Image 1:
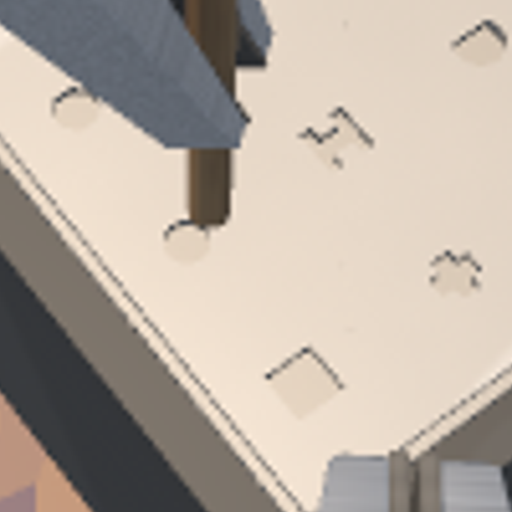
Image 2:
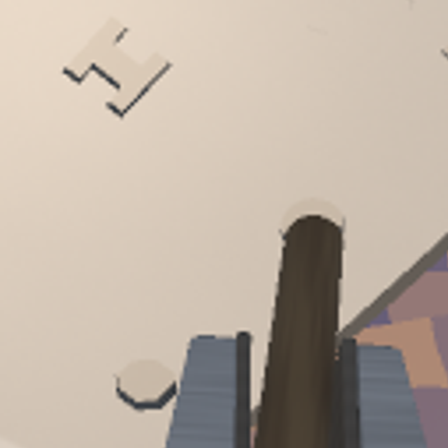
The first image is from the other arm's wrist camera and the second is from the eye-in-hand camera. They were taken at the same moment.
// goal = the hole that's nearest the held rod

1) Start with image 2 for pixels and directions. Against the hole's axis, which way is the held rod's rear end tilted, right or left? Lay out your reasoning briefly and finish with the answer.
Tip at [313, 241]
30 mm back along its center line: [297, 396]
If it were straight, that would be at [337, 400]
The difference has a component of 39.8 px left
At about 11.14 px/mm, that's 39.8 / 11.14 = 3.6 mm
Its rear end leans asin(3.6 / 30) = 7° that way, so its tip points right
Final answer: Left
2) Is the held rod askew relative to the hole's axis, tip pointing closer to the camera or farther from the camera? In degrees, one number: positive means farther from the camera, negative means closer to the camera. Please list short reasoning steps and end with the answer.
Tip at [313, 241]
30 mm back along its center line: [297, 396]
If it were straight, that would be at [337, 400]
The difference has a component of 7.9 px closer to the camera
At about 9.12 px/mm, that's 7.9 / 9.12 = 0.9 mm
Its rear end leans asin(0.9 / 30) = 2° that way, so its tip points farther from the camera
Final answer: 2
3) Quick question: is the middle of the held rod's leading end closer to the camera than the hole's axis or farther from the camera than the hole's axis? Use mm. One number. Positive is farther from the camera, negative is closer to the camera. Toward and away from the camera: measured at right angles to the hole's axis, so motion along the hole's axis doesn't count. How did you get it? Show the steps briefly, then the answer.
Image 2: tip at [313, 241], hole at [312, 227]
Image 1: tip at [209, 210], hole at [186, 241]
Let g be the gap along the axis, d the offset away from image 2's camera, and s the offset to the right in image 2
s ≈ -0.1 mm
In image 2 it looks 1.6 mm out along the axis: 0.47 g + 0.88 d = 1.6
In image 1 it looks 3.7 mm across the axis (right is positive): -1.0 d - 0.09 s = 3.7
Solving: g = 10.3 mm, d = -3.7 mm
Final answer: -3.7
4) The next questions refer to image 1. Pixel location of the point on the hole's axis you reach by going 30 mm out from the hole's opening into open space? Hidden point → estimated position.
[179, 147]
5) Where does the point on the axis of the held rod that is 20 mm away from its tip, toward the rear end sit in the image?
[210, 131]
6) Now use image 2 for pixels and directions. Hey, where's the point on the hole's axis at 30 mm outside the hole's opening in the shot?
[334, 369]
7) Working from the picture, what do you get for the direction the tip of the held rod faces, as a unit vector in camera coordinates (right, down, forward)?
[0.13, -0.50, 0.85]
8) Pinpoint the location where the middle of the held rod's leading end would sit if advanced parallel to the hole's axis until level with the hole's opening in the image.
[307, 199]
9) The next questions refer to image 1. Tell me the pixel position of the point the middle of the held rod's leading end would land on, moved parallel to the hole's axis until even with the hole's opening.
[210, 241]
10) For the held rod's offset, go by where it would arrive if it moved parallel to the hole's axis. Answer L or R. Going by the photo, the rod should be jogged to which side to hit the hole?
L
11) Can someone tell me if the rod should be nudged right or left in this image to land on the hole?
It should be nudged left.
